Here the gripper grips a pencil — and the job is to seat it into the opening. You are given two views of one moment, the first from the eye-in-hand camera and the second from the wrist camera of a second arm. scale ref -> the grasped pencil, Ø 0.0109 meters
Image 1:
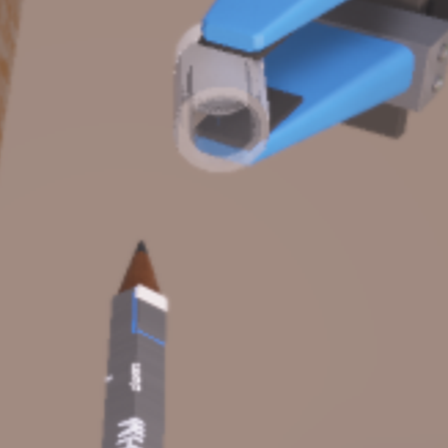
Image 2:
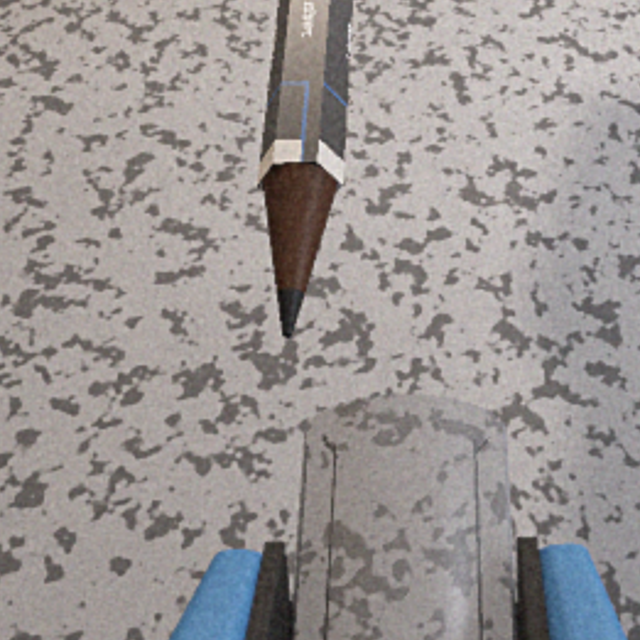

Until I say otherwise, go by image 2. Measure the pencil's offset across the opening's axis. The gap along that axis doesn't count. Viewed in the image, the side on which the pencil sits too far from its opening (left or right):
Left
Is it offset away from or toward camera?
Away
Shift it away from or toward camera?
Toward
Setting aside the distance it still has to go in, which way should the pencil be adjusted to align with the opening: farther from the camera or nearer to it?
Nearer
